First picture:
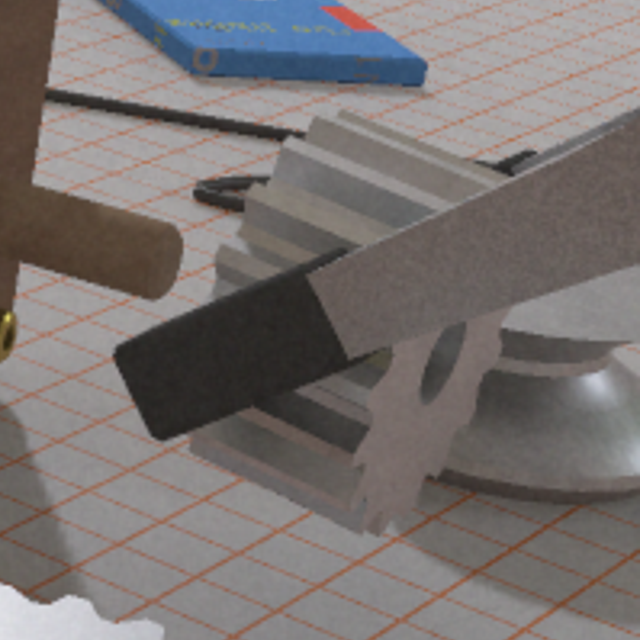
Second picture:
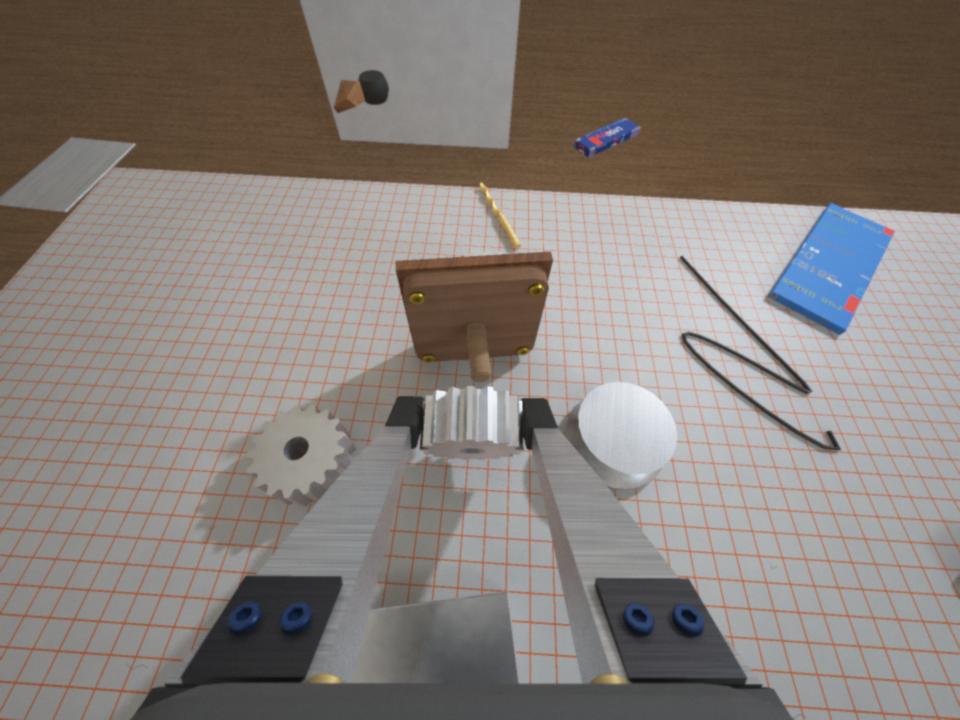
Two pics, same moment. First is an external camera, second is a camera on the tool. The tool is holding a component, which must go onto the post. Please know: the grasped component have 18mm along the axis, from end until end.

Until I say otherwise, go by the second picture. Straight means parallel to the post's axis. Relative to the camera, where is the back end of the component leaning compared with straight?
Away from the camera
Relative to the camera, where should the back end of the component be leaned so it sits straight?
Toward the camera
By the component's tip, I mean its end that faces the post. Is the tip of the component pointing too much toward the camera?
Yes
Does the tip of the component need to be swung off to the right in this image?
No.
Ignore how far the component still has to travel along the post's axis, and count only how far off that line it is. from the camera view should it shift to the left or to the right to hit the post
to the right
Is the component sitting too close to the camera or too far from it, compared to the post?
Too close
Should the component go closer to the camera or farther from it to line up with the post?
Farther
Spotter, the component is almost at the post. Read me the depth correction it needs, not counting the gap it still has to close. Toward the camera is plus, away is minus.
-3.1 mm
